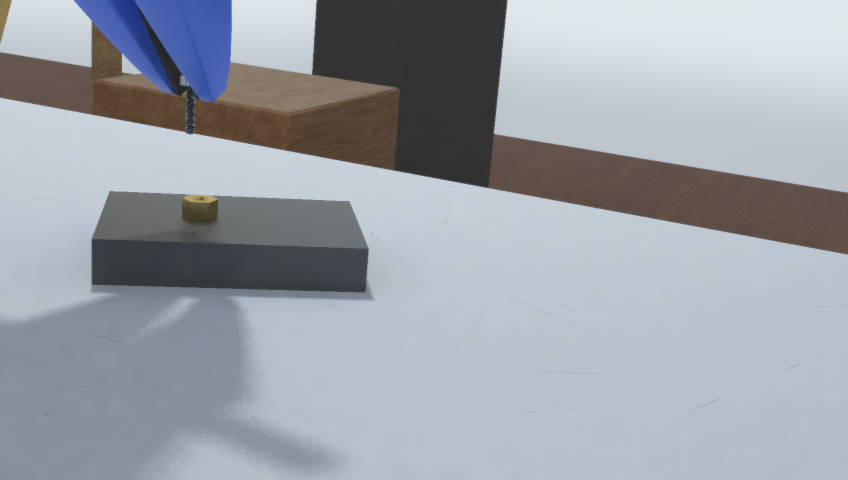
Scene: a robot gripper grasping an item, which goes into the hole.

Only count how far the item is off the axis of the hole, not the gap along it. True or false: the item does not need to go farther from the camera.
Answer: False
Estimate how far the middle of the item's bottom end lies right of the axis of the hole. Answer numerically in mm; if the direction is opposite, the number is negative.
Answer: -4
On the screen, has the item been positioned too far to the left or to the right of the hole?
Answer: It has been positioned too far to the left.
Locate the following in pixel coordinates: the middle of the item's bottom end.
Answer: [190, 133]
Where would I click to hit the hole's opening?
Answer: [200, 198]
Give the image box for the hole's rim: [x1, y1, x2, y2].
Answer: [194, 197, 206, 199]
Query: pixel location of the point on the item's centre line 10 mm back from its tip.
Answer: [190, 102]
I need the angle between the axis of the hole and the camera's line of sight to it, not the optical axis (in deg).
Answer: 76°
